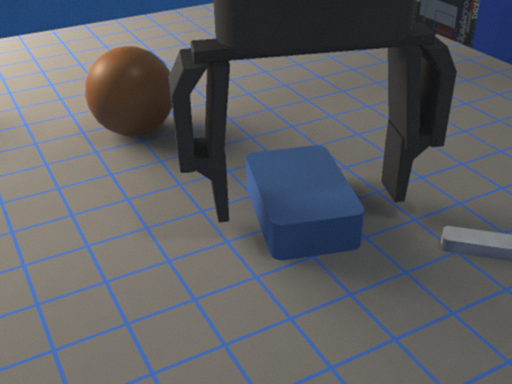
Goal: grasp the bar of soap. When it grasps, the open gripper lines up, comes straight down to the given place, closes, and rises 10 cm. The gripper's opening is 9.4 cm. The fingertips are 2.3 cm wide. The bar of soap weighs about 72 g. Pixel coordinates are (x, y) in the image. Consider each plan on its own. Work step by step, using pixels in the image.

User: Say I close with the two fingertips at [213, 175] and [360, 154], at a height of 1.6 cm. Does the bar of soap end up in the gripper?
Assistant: Way in: clear.
The fingers overlap it by 0.7 cm from their tips.
Width at the pads: 5.0 cm
Once gripped, the pads press on it head-on.
Weight: about 72 g
Center of mass: [300, 198], 3.1 cm horizontally from the middle of where it's gripped
The pads can hold that.
Answer: Yes.

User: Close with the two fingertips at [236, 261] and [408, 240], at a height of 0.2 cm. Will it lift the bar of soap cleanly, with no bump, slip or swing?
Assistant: Way in: clear.
The fingers overlap it by 2.1 cm from their tips.
Width at the pads: 5.0 cm
Once gripped, the pads press on it head-on.
Weight: about 72 g
Center of mass: [300, 198], 3.6 cm horizontally from the middle of where it's gripped
The pads can hold that.
Answer: Yes.

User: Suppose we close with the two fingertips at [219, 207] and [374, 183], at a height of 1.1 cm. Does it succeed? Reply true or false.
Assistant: Way in: clear.
The fingers overlap it by 1.2 cm from their tips.
Width at the pads: 5.0 cm
Once gripped, the pads press on it head-on.
Weight: about 72 g
Center of mass: [300, 198], 0.4 cm horizontally from the middle of where it's gripped
The pads can hold that.
Answer: true

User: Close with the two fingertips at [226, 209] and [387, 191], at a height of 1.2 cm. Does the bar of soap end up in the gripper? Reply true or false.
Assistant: Way in: clear.
The fingers overlap it by 1.1 cm from their tips.
Width at the pads: 5.0 cm
Once gripped, the pads press on it head-on.
Weight: about 72 g
Center of mass: [300, 198], 0.4 cm horizontally from the middle of where it's gripped
The pads can hold that.
Answer: true

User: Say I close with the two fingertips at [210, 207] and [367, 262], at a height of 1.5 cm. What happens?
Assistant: Way in: clear.
The fingers overlap it by 0.8 cm from their tips.
They meet a corner or a slope.
That's too steep for friction to hold.
Answer: It slips out as the fingers close.

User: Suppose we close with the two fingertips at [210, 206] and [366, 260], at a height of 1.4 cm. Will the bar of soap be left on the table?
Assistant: Way in: clear.
The fingers overlap it by 0.9 cm from their tips.
They meet a corner or a slope.
That's too steep for friction to hold.
Answer: Yes.

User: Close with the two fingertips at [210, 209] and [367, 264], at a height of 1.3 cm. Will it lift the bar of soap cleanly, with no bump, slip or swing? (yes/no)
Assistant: Way in: clear.
The fingers overlap it by 1.0 cm from their tips.
They meet a corner or a slope.
That's too steep for friction to hold.
Answer: no

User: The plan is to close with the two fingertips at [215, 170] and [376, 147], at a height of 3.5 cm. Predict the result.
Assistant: Way in: clear.
Between the pads: nothing. They close 1.2 cm short of it.
Answer: The fingers miss it, and close on air.
